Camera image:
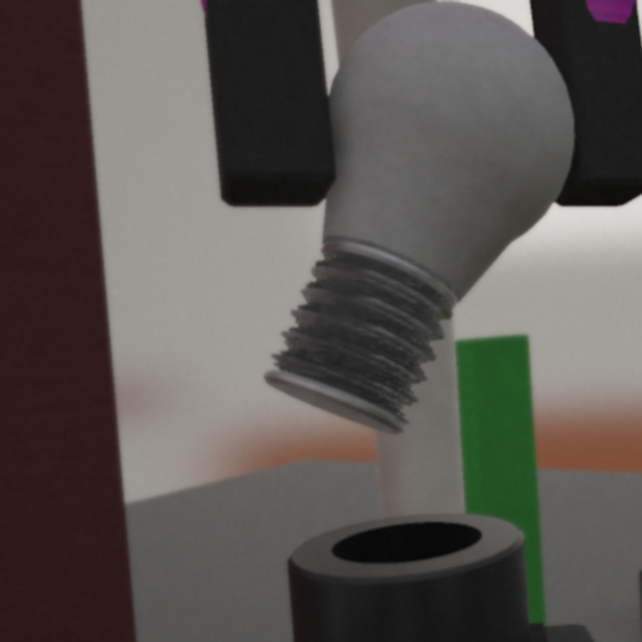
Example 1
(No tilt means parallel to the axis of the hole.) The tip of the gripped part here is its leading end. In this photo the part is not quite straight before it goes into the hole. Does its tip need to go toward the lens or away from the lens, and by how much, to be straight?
Away from the lens, 11.8°

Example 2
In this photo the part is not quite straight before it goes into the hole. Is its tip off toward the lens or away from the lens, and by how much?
Toward the lens, 11.8°

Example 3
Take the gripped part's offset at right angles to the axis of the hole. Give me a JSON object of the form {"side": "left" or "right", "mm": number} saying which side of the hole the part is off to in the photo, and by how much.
{"side": "left", "mm": 5}

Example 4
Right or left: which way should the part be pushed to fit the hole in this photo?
It should be pushed to the right.

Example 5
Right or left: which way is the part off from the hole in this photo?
It's off to the left.

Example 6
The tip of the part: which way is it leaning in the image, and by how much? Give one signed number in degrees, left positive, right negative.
26.4°

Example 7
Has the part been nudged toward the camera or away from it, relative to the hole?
Toward it

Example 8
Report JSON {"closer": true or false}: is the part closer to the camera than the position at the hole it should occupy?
{"closer": true}
